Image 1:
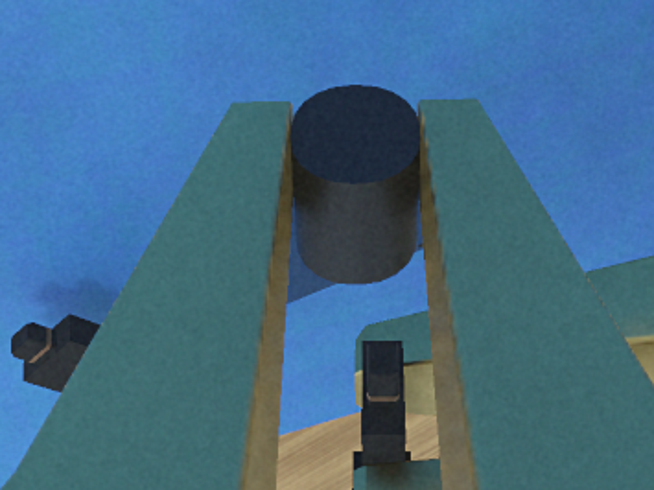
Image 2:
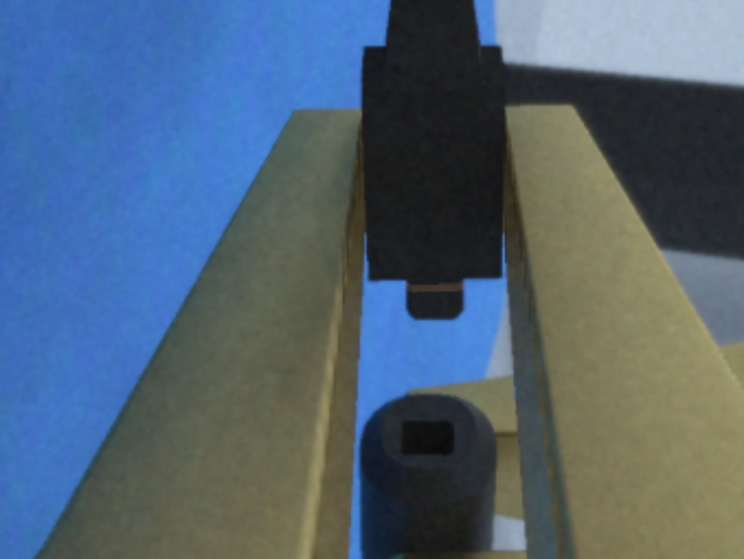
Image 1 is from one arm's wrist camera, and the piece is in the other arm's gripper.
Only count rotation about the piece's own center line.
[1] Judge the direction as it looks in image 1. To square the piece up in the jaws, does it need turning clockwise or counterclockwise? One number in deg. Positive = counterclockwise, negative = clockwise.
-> 0
